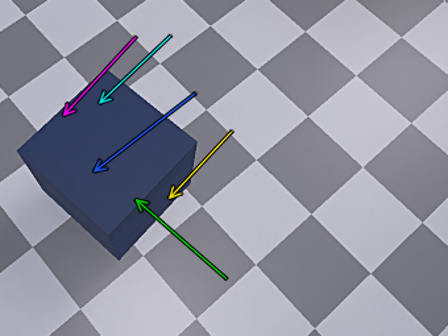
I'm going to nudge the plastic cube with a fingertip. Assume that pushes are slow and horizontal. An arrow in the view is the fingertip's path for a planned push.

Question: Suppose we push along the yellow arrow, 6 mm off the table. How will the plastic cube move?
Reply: It slides, and turns clockwise by about 35° (seen from above).
